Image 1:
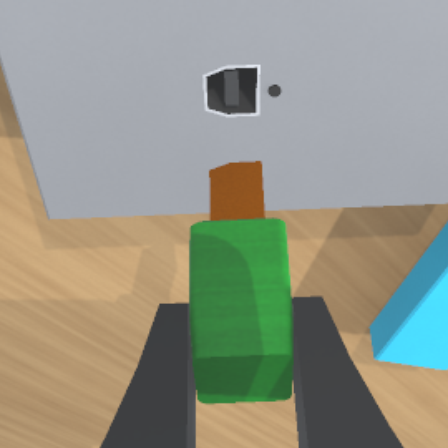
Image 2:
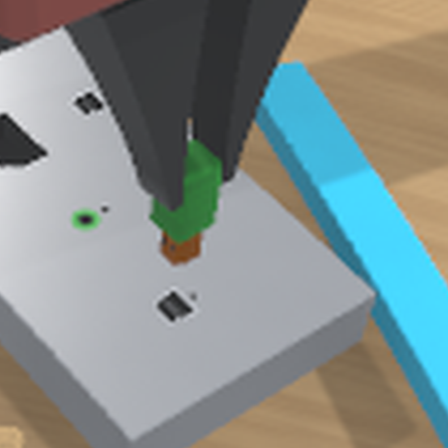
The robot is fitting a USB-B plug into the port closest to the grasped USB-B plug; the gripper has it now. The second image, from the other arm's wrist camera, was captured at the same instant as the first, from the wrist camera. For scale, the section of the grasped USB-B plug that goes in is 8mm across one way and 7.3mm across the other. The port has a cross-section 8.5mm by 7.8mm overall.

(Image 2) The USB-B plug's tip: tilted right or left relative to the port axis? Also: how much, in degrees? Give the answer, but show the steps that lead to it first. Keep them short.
Tip at (177, 253)
30 mm back along its center line: (189, 170)
If it were straight, that would be at (188, 169)
The difference has a component of 0.3 px right
At about 4.31 px/mm, that's 0.3 / 4.31 = 0.1 mm
Its rear end leans asin(0.1 / 30) = 0° that way
Answer: 0 degrees
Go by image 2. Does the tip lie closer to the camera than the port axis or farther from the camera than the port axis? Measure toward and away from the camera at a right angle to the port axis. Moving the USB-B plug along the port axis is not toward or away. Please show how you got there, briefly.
Image 2: tip at (177, 253), port at (173, 307)
Image 1: tip at (236, 182), port at (231, 91)
Let g be the gap along the axis, d the offset away from image 2's camera, and s the offset to the right in image 2
s ≈ -0.8 mm
In image 2 it looks 13.9 mm out along the axis: 0.63 g + 0.77 d = 13.9
In image 1 it looks 12.1 mm out along the axis: 0.62 g - 0.55 d + 0.57 s = 12.1
Solving: g = 21.0 mm, d = 0.9 mm
Answer: Farther
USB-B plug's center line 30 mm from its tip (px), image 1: (242, 357)
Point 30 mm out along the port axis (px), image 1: (238, 235)
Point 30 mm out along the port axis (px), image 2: (183, 231)
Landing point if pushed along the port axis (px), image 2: (170, 304)
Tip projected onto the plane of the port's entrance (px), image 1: (231, 86)
